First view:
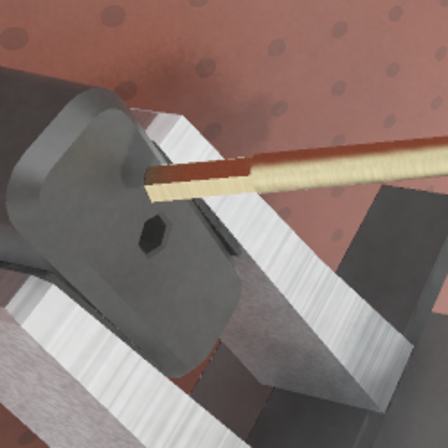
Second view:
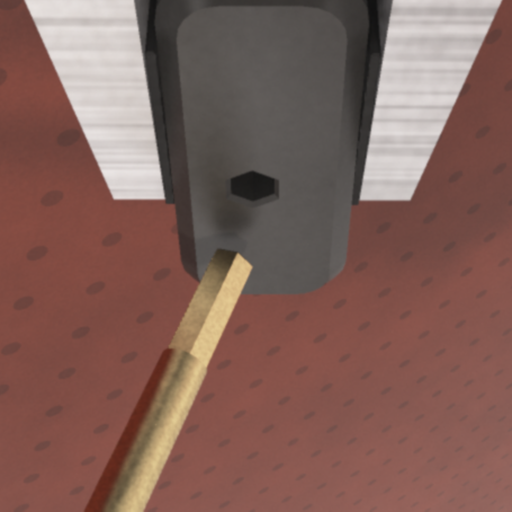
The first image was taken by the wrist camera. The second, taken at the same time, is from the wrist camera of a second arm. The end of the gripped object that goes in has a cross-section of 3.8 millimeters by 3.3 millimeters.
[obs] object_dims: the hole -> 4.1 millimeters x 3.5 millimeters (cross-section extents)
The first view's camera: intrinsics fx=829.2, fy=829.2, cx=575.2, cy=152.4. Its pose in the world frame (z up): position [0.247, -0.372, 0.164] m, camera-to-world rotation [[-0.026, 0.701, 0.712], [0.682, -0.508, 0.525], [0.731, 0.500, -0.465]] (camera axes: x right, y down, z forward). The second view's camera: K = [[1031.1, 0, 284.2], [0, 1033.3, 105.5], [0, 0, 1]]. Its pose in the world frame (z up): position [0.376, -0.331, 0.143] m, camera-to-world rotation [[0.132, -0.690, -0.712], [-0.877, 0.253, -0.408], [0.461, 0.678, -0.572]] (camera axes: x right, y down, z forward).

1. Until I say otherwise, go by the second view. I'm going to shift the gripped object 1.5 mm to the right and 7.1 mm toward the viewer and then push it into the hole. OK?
Not yet. Tilt the gripped object's back end 21 deg to the right, pivoting on its tip. Twist it 18 deg anticlockwise, as seen from its back end. Then make that move, and guide it straight in.
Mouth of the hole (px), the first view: [155, 234]
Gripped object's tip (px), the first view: [151, 183]
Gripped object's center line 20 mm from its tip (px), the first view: [364, 163]
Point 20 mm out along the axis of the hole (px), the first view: [336, 280]
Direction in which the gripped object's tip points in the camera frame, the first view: [-1.00, 0.09, -0.02]
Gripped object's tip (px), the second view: [232, 260]
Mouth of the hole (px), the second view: [252, 189]
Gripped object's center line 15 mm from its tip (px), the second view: [157, 419]
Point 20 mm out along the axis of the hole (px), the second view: [249, 426]
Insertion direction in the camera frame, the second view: [-0.01, -0.74, 0.68]
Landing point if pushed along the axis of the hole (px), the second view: [233, 241]
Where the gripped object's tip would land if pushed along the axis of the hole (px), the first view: [133, 179]
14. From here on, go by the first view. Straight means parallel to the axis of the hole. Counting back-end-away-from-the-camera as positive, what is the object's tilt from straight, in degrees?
9 degrees
